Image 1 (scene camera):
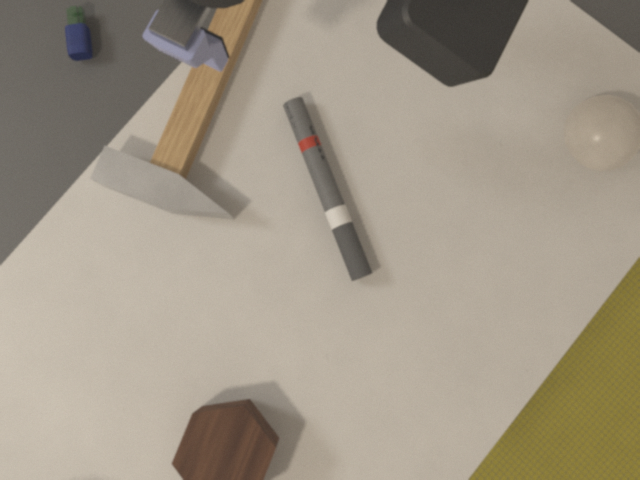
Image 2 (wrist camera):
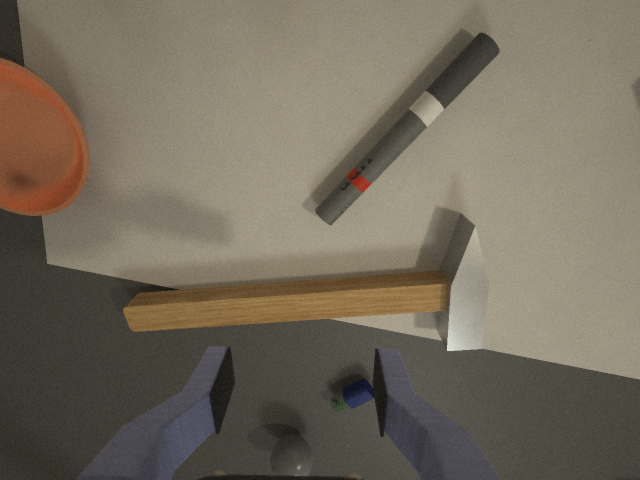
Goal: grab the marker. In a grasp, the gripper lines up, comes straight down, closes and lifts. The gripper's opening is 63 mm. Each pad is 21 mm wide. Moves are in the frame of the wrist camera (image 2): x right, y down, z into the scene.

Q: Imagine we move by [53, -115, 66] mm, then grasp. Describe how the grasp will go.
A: It's held firmly, and lifts cleanly.

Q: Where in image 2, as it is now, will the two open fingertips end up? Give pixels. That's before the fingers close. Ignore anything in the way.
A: [341, 148] and [439, 149]
